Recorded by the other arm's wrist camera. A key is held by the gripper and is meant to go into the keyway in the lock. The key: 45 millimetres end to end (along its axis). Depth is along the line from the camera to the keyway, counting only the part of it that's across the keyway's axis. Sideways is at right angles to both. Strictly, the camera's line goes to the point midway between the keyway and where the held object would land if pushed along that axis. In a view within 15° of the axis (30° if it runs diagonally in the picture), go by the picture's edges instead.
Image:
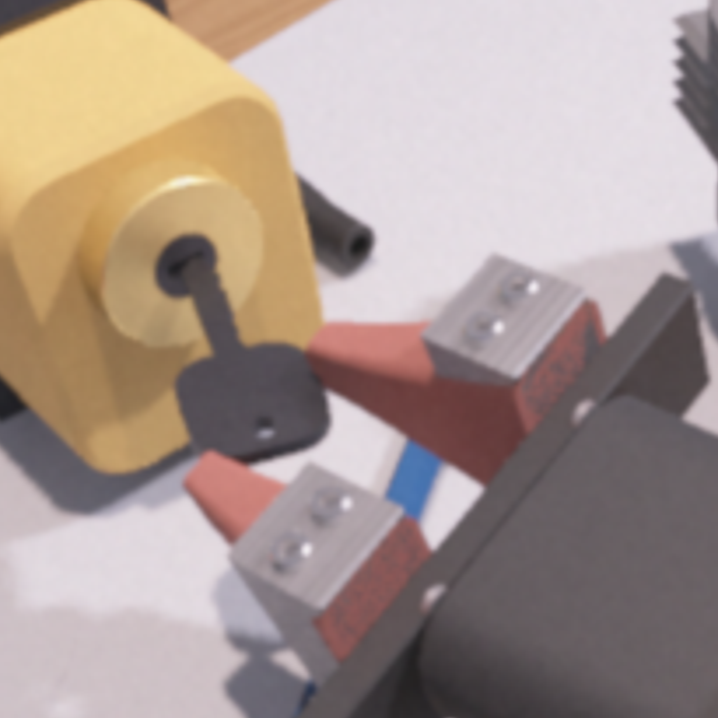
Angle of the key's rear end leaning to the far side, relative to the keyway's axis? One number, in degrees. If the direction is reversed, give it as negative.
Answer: -5
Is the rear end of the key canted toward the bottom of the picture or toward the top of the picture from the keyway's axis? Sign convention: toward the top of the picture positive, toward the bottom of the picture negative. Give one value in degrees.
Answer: -19
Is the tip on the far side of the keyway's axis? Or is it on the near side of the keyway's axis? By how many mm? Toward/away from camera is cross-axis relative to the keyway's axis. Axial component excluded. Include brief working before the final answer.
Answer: Tip at [196, 262], keyway at [186, 266]
Gap along the axis ≈ 0.6 mm
Pushed straight in, it lands at [195, 261]
Its miss has a component of 3.5 px to the far side
Scale that way ≈ 4.76 px/mm
Offset = 3.5 / 4.76 = 0.7 mm
Answer: 0.7 mm to the far side
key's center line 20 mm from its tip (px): [228, 342]
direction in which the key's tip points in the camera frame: [-0.39, -0.76, 0.51]
